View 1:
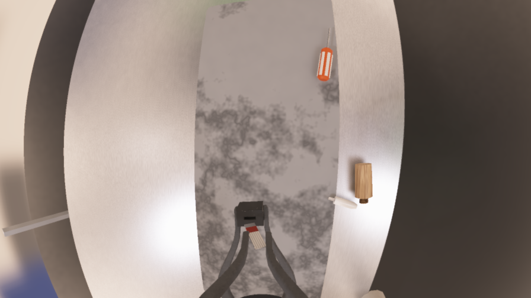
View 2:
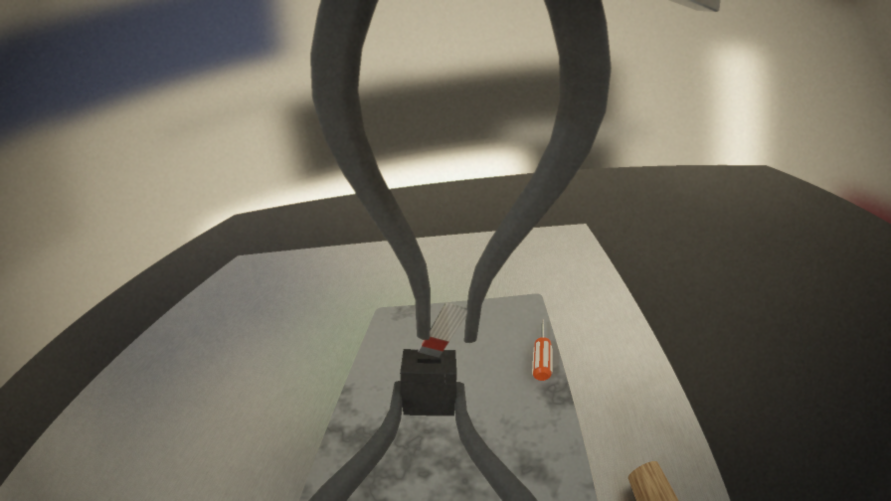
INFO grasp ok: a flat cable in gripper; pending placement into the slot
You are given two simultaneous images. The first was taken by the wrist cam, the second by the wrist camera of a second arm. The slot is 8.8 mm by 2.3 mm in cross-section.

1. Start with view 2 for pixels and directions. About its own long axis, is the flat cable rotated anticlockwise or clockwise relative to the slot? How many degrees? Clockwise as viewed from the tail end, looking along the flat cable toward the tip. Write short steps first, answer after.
Across its tip, its midline runs from (418, 350) to (439, 356)
Matched to the slot, that would run from (418, 350) to (439, 356)
So it's rolled about 0°
=> 0 degrees
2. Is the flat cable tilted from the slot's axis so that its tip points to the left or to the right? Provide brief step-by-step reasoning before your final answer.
Tip at (428, 353)
20 mm back along its center line: (449, 319)
If it were straight, that would be at (428, 305)
The difference has a component of 20.6 px to the right
At about 3.22 px/mm, that's 20.6 / 3.22 = 6.4 mm
Its tail end leans asin(6.4 / 20) = 19° that way, so its tip points to the left
=> Left
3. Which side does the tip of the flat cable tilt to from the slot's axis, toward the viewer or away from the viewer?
Away
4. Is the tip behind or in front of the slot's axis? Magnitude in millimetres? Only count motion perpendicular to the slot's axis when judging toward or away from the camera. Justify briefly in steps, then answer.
View 2: tip at (428, 353), slot at (428, 360)
View 1: tip at (249, 224), slot at (249, 218)
Let g be the gap along the axis, d the offset away from view 2's camera, and s the offset to the right in view 2
s ≈ -0.1 mm
In view 2 it looks 2.5 mm out along the axis: 0.75 g + 0.66 d = 2.5
In view 1 it looks 4.3 mm out along the axis: 0.35 g - 0.89 d - 0.29 s = 4.3
Solving: g = 5.6 mm, d = -2.6 mm
=> 2.6 mm in front
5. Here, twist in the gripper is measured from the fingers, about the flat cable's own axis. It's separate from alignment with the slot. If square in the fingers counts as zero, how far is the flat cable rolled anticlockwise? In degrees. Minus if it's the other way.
2
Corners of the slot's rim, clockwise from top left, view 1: (243, 217), (255, 216), (255, 219), (243, 219)
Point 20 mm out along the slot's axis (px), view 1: (247, 228)
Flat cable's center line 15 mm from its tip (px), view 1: (255, 236)
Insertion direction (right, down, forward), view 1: [0.00, -0.02, 1.00]
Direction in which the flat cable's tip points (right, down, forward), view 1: [-0.34, -0.26, 0.90]
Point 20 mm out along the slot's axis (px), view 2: (428, 315)
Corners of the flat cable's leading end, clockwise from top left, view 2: (418, 349), (439, 354), (438, 357), (418, 352)
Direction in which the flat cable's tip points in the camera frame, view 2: [-0.35, 0.72, 0.59]
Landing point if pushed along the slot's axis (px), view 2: (428, 365)
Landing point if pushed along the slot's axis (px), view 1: (249, 221)
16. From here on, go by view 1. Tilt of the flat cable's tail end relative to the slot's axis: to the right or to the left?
Right
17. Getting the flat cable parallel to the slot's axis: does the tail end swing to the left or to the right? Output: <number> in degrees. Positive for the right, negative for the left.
-23
